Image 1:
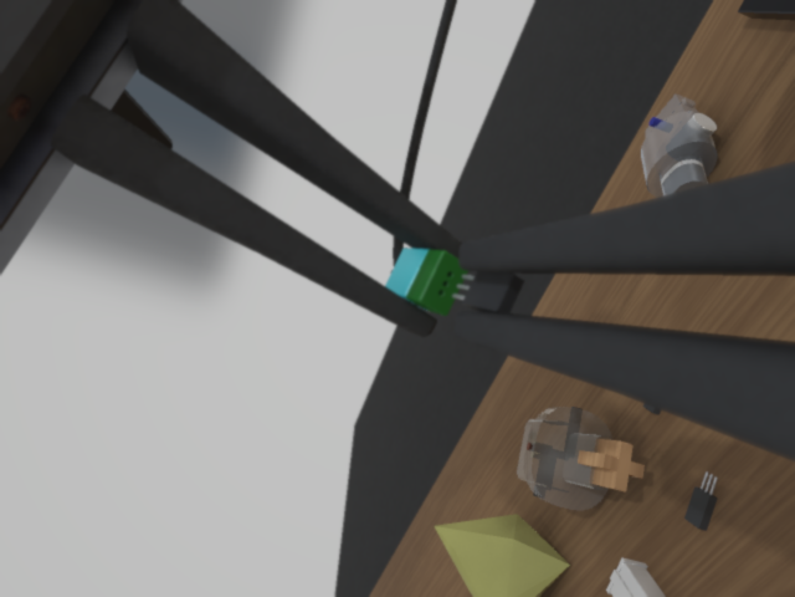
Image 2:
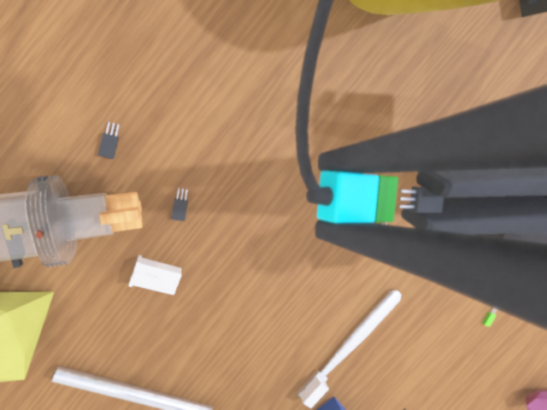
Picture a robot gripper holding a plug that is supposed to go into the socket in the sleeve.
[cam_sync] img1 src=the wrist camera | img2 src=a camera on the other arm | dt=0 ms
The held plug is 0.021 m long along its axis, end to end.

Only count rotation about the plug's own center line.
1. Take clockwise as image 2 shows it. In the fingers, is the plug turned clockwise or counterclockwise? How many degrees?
23 deg counterclockwise
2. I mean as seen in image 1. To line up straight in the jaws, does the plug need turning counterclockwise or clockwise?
counterclockwise
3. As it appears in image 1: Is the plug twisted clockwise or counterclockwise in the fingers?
clockwise
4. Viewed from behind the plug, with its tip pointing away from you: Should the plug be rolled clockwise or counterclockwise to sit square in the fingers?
counterclockwise
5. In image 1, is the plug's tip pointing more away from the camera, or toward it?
away
